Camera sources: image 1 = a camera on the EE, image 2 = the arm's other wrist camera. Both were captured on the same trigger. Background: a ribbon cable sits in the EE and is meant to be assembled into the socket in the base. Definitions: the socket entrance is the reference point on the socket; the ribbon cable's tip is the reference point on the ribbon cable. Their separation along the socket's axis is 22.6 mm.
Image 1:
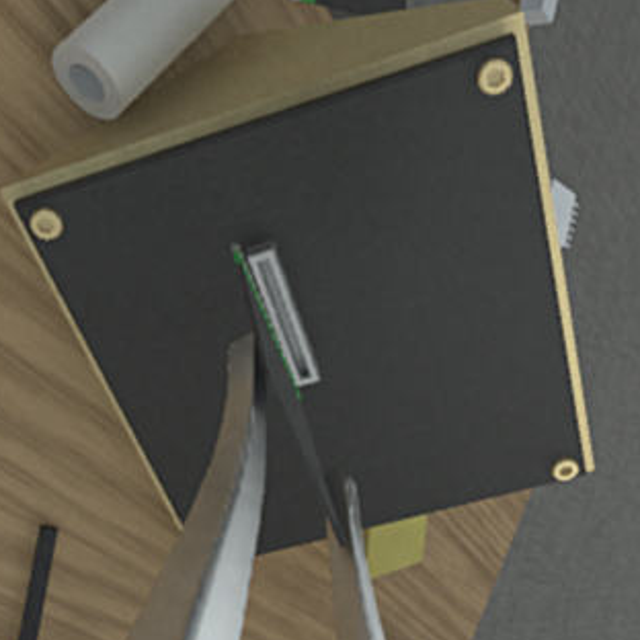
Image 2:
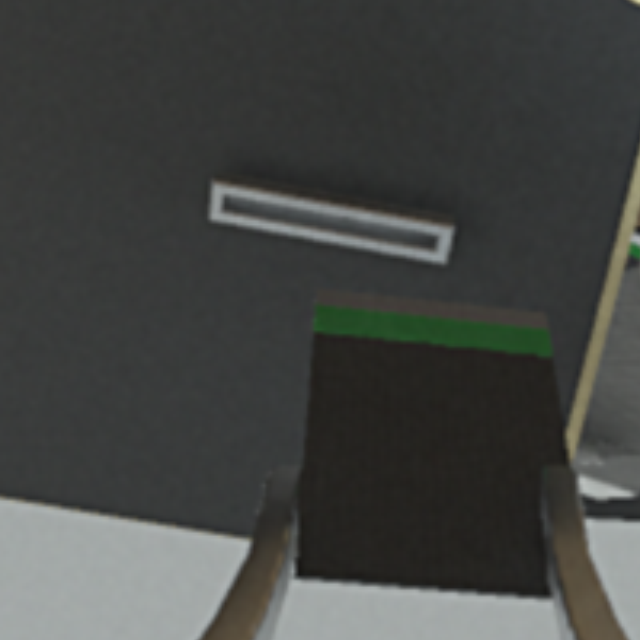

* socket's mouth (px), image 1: (285, 322)
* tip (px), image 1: (264, 314)
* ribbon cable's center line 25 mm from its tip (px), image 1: (280, 371)
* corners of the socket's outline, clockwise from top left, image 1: (257, 263), (267, 259), (310, 377), (301, 379)
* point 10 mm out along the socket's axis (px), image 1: (286, 346)
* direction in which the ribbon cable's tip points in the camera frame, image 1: [-0.12, -0.47, 0.87]
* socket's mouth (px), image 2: (331, 224)
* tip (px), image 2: (431, 304)
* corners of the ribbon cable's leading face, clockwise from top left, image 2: (318, 288), (544, 312), (543, 320), (317, 296)
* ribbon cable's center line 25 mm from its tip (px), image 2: (437, 415)
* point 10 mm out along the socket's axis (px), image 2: (324, 247)
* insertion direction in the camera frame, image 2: [0.01, -0.48, 0.88]
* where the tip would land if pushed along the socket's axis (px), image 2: (436, 245)
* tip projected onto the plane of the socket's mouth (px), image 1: (263, 261)

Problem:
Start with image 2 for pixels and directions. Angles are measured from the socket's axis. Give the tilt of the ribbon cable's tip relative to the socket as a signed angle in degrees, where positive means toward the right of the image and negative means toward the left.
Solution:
-4.8°

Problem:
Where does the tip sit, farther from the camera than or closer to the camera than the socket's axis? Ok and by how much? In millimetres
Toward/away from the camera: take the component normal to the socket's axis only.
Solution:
0.1 mm farther

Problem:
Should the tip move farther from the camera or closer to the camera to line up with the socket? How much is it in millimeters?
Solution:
0.1 mm closer

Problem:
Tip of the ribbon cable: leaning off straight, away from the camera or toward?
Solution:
Toward

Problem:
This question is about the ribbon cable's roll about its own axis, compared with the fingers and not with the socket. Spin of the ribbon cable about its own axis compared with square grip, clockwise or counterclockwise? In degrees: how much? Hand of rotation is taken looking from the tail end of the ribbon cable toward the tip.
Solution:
8.6° clockwise

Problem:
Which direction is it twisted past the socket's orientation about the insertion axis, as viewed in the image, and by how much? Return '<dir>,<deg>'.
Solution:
counterclockwise,2.6

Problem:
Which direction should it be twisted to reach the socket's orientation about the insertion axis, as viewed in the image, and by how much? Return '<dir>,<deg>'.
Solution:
clockwise,2.6

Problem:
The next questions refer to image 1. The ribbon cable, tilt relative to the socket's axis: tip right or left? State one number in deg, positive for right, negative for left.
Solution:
-6.2

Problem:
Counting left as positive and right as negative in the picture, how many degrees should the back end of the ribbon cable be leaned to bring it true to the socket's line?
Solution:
6.2°
